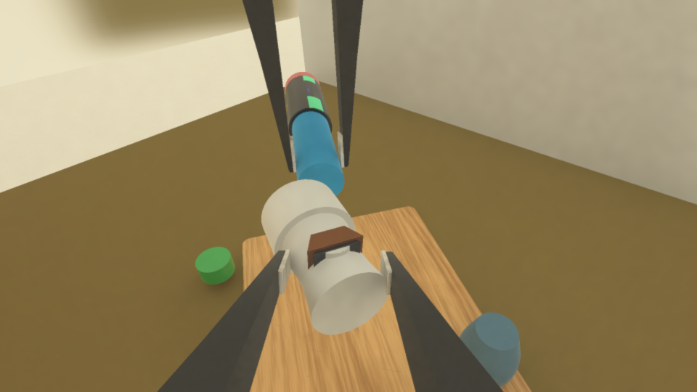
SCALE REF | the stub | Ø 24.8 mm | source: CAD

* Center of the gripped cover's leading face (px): [299, 212]
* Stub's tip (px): [321, 183]
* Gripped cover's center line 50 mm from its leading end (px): [345, 294]
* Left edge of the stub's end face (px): [298, 186]
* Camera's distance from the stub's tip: 18.4 cm
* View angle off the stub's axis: 35°
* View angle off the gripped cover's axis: 40°
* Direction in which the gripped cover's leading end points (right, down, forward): [-0.43, -0.54, 0.72]
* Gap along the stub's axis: 29.2 mm
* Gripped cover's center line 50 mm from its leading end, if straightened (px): [309, 306]
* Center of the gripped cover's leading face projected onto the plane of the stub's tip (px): [296, 176]

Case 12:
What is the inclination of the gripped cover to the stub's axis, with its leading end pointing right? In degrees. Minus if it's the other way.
-15

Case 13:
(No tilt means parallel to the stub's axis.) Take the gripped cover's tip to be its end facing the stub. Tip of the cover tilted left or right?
Left

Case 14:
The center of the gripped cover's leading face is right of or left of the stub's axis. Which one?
Left

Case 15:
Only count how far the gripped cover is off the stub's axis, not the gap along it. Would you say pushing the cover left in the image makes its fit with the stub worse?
Yes

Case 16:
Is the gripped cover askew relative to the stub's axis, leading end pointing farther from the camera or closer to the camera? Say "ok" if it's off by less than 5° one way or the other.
ok

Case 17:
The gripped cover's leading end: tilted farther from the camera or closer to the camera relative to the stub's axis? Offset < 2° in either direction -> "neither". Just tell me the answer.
neither

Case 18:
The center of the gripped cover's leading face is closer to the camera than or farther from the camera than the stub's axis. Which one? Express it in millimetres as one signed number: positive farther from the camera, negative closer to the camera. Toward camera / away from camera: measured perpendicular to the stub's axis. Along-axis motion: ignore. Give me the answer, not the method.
-6.2

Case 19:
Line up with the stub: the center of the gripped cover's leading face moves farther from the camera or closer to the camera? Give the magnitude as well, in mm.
Farther, 6.2 mm
